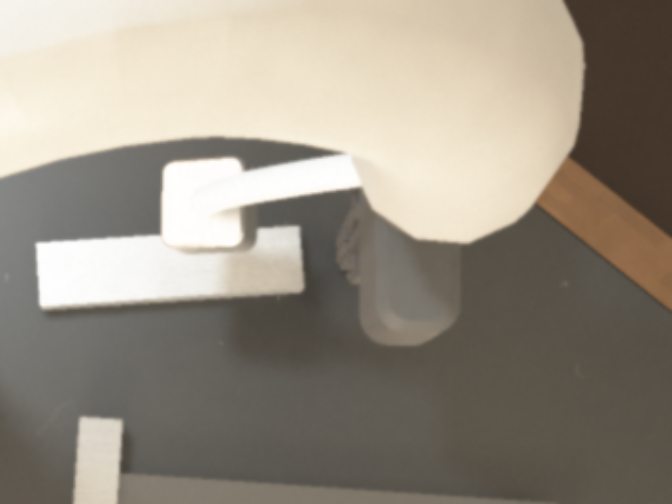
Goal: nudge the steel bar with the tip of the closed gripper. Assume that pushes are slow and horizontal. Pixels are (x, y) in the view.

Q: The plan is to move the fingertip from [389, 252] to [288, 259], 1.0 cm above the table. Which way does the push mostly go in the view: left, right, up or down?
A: left

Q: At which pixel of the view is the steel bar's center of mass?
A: [169, 268]

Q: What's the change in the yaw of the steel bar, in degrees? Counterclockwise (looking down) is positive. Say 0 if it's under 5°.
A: 0
